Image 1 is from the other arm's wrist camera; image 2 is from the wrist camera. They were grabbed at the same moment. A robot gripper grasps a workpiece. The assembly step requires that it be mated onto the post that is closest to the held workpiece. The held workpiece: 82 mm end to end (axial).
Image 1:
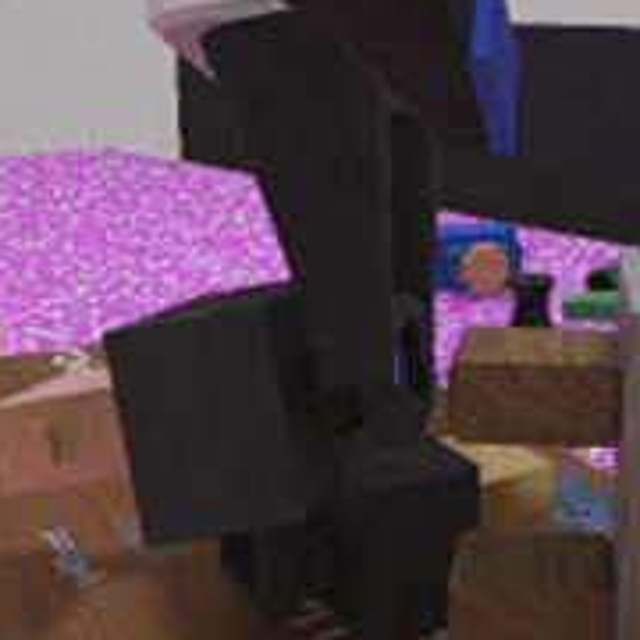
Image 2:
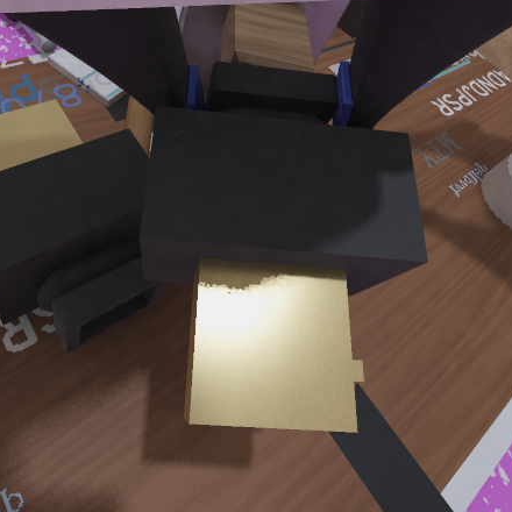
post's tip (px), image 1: [453, 382]
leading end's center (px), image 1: [415, 363]
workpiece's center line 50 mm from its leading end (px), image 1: [180, 405]
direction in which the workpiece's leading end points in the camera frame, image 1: [0.98, -0.18, -0.04]
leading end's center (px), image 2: [266, 95]
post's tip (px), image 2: [265, 85]
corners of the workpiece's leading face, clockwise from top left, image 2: [213, 59], [338, 74], [309, 124], [203, 112]
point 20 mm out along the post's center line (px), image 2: [268, 135]
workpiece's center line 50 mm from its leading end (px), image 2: [265, 270]
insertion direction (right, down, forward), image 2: [0.03, -0.79, 0.61]
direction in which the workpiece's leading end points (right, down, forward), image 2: [0.05, -0.90, 0.44]
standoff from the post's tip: 8.2 mm
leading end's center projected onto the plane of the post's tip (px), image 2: [264, 75]
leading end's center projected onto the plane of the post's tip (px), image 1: [454, 364]

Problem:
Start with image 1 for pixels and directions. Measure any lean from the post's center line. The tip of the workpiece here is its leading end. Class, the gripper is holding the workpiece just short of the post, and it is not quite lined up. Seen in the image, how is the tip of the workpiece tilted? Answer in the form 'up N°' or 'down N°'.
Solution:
up 11°

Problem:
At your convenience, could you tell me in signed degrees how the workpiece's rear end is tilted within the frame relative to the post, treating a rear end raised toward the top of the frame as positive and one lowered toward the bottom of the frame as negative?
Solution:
-11°

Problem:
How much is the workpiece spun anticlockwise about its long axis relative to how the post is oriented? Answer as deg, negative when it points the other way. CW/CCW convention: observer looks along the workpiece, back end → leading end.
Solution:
7

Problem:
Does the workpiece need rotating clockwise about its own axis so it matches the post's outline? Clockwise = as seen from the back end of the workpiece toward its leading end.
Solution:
yes

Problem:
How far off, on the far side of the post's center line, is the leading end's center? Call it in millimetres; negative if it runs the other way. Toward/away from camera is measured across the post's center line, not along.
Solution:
0.3

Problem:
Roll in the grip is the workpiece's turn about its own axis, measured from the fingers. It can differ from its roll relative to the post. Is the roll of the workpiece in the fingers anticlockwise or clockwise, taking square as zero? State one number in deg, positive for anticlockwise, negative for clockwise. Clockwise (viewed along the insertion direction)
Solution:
-13

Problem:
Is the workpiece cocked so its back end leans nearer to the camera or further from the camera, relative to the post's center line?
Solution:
further

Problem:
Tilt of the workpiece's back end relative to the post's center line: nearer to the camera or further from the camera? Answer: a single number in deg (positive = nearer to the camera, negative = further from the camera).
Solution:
-2
